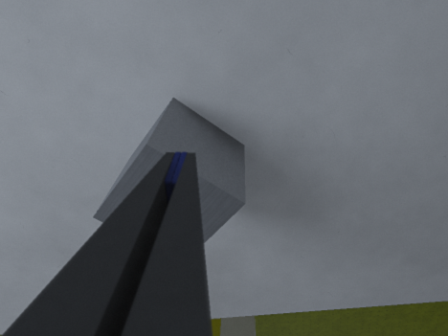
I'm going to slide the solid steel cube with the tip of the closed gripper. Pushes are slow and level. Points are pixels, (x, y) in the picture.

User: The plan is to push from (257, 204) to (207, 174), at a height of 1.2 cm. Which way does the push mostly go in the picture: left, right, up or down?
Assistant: left

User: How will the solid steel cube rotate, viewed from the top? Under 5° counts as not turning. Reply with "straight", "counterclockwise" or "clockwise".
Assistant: straight
